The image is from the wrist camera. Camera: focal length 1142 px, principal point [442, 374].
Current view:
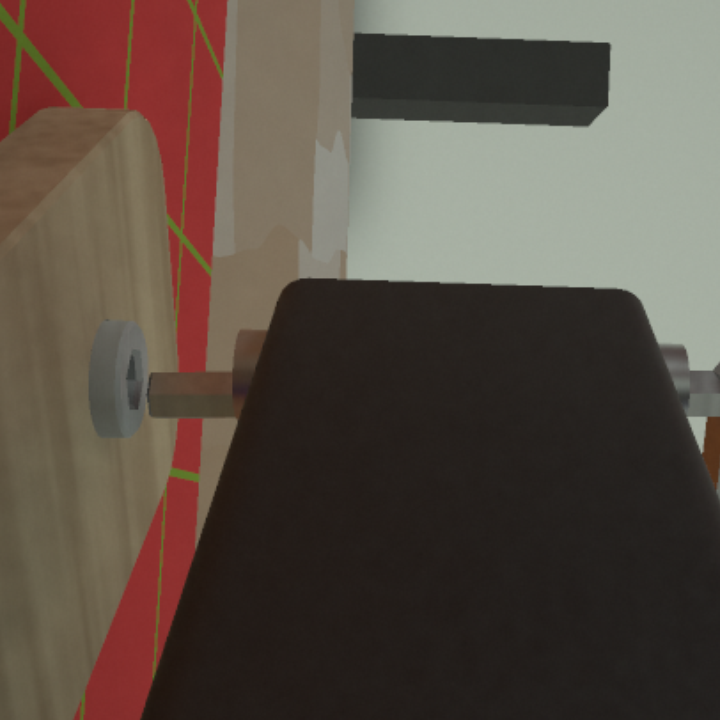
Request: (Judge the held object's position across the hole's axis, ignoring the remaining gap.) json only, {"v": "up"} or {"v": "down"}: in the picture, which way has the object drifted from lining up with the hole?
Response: {"v": "down"}
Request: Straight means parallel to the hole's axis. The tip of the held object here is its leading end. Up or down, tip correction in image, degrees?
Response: Up 2°
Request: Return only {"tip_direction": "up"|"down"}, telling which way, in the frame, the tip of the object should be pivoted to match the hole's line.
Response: {"tip_direction": "up"}
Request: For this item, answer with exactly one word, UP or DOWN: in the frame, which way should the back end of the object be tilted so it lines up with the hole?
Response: DOWN
